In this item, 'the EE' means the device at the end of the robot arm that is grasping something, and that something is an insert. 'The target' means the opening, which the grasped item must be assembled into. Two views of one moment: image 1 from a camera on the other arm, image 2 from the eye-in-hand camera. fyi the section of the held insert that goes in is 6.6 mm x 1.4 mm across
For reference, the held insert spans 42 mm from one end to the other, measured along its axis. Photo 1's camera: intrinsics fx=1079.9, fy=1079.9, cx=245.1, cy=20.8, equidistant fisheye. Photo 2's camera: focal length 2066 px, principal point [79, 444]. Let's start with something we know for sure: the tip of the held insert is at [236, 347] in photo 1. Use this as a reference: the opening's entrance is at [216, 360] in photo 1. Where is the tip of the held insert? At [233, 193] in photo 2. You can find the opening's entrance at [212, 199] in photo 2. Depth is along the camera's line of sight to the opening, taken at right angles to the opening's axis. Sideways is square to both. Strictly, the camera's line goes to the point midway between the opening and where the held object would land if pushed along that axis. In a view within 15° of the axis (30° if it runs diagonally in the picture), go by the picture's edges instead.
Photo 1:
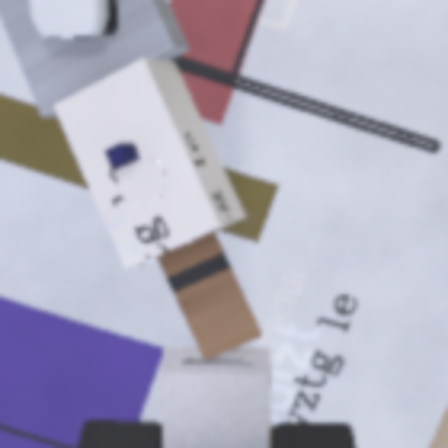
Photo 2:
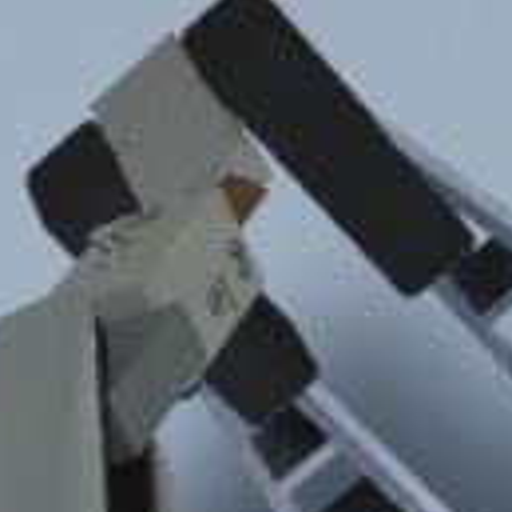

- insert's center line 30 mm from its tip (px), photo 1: [108, 68]
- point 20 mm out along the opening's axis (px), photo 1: [216, 169]
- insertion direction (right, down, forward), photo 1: [-0.01, 0.97, 0.23]
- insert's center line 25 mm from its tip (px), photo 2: [124, 332]
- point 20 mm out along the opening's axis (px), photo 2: [282, 319]
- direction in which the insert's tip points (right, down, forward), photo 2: [0.39, -0.51, 0.77]
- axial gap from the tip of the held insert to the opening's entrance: 2 mm
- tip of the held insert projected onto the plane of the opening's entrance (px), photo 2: [228, 185]
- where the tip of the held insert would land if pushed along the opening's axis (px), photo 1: [235, 360]
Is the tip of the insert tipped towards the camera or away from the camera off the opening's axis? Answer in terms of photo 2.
away
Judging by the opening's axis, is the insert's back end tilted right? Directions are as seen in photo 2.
no
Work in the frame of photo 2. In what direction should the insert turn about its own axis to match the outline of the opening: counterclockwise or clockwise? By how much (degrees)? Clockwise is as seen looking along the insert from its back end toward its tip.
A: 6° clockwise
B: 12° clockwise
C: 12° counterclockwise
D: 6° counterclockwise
C
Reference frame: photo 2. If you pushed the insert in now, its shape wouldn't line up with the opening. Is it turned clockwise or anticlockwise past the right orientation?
It's turned clockwise past it.
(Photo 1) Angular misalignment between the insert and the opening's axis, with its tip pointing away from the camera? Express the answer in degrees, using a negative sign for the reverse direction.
-26
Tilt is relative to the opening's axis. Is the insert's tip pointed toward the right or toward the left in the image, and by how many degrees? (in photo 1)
Toward the right, 25°
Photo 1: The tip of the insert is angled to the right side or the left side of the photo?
It is angled to the right side.
